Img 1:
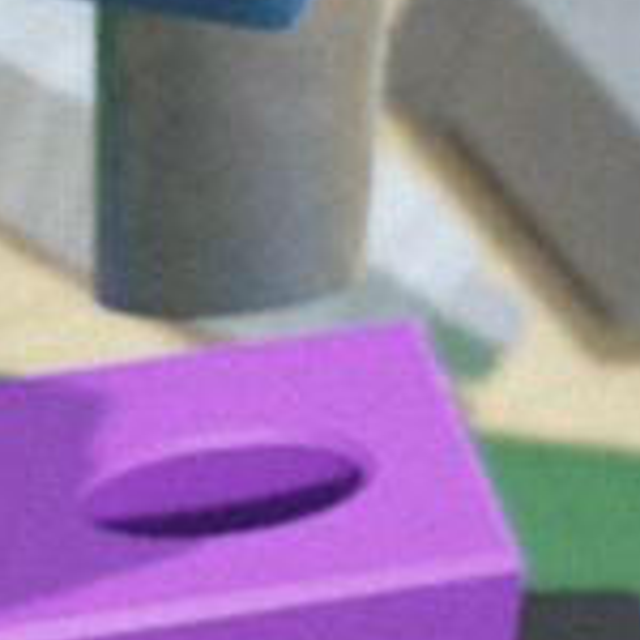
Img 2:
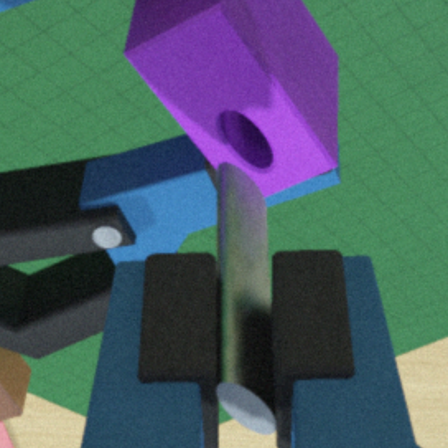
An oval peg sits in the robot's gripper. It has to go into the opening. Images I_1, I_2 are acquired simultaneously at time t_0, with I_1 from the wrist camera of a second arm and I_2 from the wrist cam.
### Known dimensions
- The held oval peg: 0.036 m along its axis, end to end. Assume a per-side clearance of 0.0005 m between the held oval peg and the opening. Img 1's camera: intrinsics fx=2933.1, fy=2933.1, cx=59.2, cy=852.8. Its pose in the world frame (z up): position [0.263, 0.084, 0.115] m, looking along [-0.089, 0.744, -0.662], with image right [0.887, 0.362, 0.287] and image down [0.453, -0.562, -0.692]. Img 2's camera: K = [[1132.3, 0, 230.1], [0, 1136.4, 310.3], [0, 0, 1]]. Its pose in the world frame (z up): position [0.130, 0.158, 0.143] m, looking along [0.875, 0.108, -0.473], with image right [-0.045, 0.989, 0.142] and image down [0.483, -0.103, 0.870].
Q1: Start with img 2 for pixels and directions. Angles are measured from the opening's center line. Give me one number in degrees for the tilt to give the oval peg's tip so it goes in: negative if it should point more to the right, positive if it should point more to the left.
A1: -4.2°
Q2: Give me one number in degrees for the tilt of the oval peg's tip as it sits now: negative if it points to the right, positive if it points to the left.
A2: +4.2°
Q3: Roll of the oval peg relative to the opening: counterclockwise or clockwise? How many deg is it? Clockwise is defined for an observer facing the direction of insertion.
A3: 0.0 degrees
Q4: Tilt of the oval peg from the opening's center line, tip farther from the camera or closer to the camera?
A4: farther
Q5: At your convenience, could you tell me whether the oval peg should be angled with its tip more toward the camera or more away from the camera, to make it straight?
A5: Toward
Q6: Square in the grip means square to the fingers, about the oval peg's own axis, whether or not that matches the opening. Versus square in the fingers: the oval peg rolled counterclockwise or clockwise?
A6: counterclockwise
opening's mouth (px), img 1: [225, 482]
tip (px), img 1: [230, 284]
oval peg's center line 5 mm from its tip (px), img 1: [235, 164]
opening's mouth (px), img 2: [246, 142]
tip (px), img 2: [241, 189]
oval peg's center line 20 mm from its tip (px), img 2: [244, 300]
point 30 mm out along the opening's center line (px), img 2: [231, 305]
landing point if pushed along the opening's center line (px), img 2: [246, 141]
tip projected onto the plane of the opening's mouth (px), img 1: [223, 482]
